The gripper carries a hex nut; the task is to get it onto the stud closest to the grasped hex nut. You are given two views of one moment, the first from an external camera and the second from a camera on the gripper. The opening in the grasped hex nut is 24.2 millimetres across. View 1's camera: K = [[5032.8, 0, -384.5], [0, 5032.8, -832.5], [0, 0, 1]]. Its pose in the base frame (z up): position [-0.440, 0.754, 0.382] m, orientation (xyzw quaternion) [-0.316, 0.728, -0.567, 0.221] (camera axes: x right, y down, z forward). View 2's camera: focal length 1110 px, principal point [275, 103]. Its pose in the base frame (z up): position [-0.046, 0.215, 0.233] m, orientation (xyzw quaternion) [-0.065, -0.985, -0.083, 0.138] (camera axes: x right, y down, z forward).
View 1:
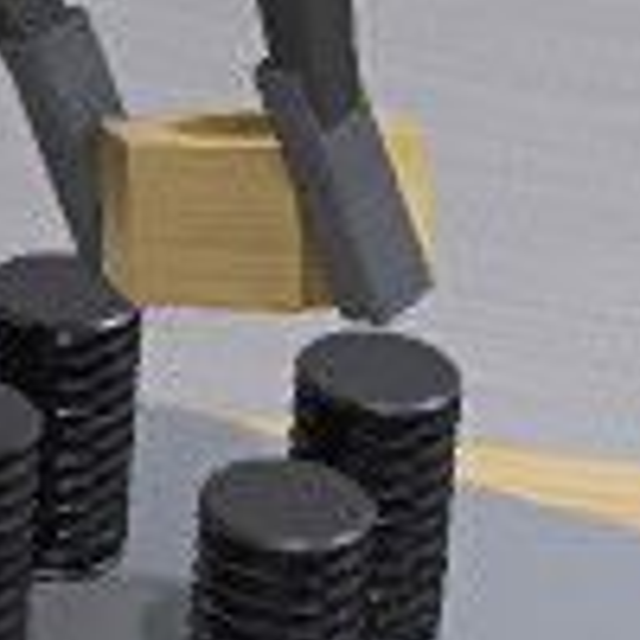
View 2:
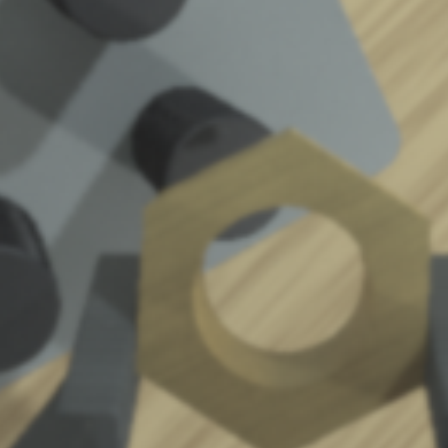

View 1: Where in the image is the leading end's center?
[265, 284]

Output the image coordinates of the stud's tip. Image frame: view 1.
[286, 499]

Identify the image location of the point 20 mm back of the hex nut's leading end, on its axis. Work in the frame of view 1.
[259, 128]

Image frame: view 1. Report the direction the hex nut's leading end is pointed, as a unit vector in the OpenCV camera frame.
[0.03, 1.00, -0.05]

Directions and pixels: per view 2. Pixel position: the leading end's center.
[283, 272]

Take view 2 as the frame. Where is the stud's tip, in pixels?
[230, 179]

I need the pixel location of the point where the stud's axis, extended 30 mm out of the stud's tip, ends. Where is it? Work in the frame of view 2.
[277, 220]

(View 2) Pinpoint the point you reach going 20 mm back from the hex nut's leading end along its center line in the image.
[283, 296]

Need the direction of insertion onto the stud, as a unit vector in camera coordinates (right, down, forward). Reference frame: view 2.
[-0.28, -0.15, 0.95]

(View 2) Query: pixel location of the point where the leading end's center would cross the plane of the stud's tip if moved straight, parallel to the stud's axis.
[230, 218]

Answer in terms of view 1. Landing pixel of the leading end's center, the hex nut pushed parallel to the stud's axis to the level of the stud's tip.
[248, 514]

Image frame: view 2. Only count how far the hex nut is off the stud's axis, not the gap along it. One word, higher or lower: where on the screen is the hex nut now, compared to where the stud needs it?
lower

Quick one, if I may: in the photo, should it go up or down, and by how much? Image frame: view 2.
Up, 7.2 mm

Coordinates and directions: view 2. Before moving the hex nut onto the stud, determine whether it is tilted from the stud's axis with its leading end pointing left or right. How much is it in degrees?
Right, 17°

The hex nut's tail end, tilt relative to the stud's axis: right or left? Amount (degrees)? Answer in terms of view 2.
Left, 17°

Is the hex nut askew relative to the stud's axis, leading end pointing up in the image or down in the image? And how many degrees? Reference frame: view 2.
Down, 8°

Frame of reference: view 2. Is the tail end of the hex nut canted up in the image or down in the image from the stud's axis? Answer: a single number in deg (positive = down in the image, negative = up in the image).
-8

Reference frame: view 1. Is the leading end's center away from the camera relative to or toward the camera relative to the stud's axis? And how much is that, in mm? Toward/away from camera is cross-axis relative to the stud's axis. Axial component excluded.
Toward, 5.3 mm

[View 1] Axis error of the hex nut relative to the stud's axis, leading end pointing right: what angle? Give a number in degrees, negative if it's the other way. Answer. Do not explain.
7

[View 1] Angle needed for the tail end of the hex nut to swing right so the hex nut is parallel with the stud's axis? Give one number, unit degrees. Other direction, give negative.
7
